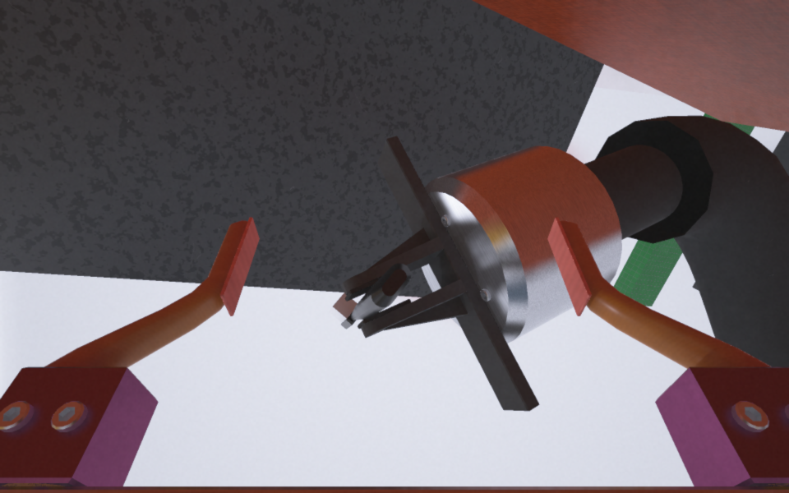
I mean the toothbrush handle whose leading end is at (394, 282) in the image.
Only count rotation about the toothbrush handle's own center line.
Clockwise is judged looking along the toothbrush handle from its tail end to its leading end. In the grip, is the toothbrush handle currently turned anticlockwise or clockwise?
clockwise

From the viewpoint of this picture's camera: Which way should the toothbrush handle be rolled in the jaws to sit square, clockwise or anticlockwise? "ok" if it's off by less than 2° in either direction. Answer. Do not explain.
clockwise

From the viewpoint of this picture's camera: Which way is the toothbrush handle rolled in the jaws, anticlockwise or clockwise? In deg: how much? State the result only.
26° anticlockwise
